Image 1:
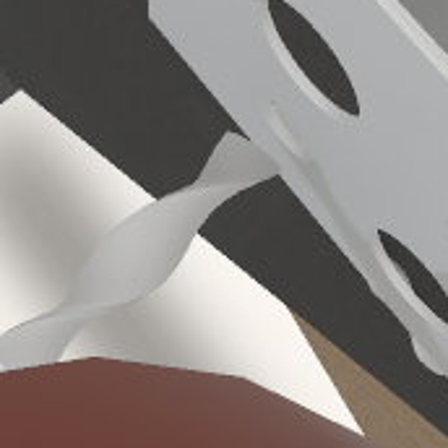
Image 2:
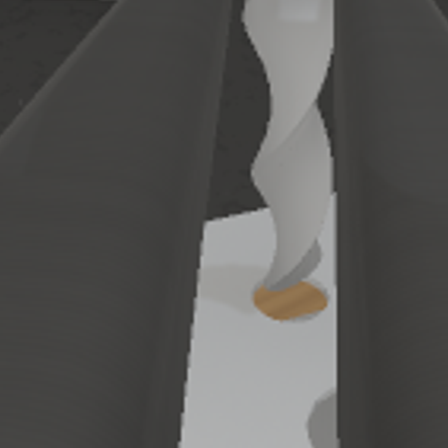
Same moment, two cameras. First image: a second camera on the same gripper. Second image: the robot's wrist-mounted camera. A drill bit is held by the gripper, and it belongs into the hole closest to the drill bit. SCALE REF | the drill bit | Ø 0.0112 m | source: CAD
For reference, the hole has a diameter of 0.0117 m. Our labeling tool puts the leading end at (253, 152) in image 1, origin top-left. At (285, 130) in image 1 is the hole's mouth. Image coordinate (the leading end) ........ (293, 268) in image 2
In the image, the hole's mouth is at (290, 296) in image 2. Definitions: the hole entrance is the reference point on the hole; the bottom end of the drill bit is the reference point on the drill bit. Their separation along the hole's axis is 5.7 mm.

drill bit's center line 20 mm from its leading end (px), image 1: (156, 239)
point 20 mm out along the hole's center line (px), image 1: (173, 210)
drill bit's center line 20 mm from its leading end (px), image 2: (291, 180)
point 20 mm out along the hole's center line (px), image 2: (297, 191)
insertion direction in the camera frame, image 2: [-0.08, 0.89, 0.45]
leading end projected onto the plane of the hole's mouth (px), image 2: (291, 296)
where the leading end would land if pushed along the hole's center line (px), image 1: (285, 129)
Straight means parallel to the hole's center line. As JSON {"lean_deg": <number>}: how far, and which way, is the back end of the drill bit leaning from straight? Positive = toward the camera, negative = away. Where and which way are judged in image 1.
{"lean_deg": 11}
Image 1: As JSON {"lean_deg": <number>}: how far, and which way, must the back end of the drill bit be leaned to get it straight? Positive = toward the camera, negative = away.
{"lean_deg": -11}
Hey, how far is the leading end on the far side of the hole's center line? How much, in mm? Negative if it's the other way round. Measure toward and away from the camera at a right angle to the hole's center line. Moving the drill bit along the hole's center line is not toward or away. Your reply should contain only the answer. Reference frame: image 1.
-0.1
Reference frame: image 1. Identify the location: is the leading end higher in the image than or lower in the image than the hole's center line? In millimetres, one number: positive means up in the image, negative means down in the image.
0.2
